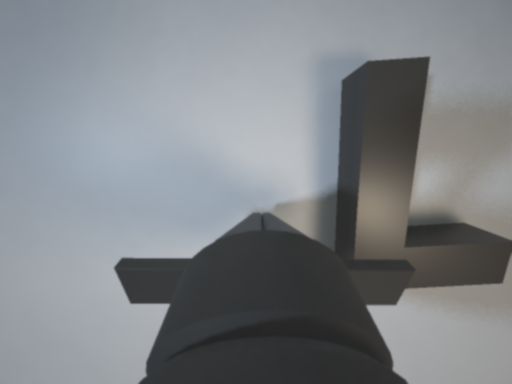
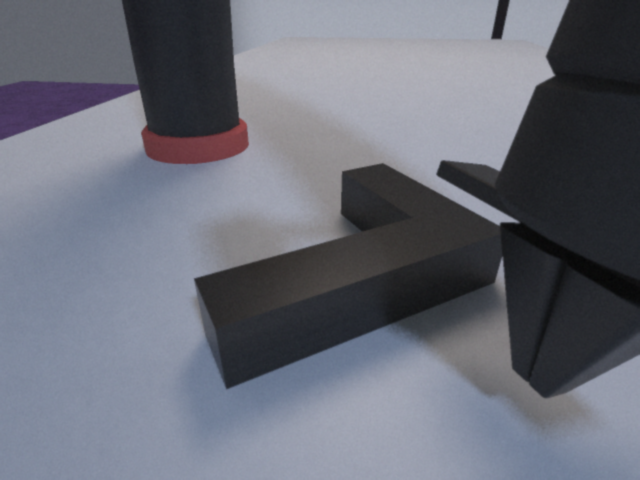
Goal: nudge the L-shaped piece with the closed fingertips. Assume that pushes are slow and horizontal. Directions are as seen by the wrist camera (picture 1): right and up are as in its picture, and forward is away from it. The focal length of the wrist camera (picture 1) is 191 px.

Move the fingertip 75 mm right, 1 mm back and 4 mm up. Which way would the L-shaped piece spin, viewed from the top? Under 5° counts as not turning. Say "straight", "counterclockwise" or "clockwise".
straight

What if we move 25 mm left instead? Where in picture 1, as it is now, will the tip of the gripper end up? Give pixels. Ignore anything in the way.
(222, 219)

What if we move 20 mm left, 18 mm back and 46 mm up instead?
(224, 138)
